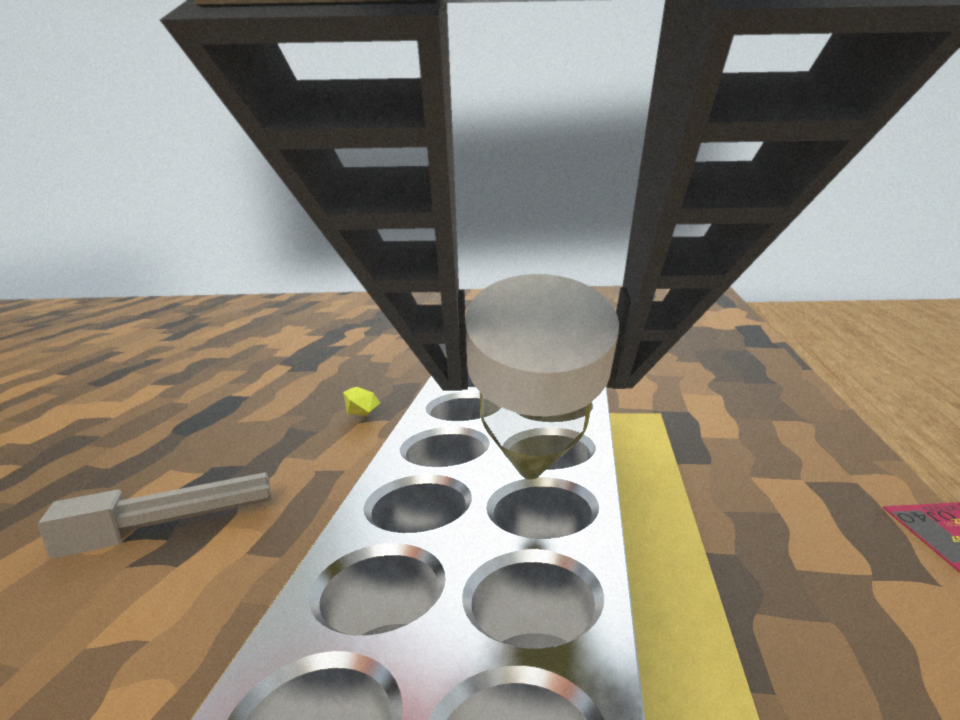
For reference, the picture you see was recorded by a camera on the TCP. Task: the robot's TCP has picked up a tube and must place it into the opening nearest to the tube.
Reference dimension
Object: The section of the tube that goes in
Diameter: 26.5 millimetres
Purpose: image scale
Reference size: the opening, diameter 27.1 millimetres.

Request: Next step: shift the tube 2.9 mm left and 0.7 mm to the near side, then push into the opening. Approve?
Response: No. That move goes the wrong way. Tilt the tube's rear end 4° left and 26° to the far side, pivoting on its lower end. Shift the tube 2.9 mm right and 0.7 mm to the near side. Then guide it straight in.

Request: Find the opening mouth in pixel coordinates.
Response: [542, 505]

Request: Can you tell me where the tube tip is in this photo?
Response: [530, 469]

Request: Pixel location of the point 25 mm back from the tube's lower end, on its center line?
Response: [534, 408]

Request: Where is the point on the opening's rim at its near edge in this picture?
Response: [543, 534]

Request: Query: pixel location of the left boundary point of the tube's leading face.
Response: [517, 469]

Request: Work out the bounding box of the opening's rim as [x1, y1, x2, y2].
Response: [493, 480, 591, 534]

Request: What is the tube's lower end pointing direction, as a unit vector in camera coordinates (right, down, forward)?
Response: [0.01, 0.72, 0.69]

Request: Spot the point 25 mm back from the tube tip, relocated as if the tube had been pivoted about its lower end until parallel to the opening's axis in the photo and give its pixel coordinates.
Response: [526, 383]

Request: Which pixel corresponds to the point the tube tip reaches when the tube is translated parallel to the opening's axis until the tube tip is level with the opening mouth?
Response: [531, 504]
